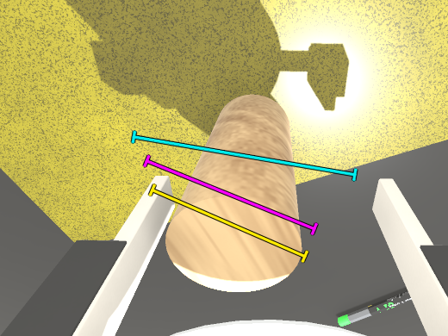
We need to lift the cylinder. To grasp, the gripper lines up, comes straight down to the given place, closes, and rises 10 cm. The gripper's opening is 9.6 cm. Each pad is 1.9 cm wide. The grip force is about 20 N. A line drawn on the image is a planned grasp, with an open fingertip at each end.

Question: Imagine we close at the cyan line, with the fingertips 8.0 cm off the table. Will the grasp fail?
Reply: Yes
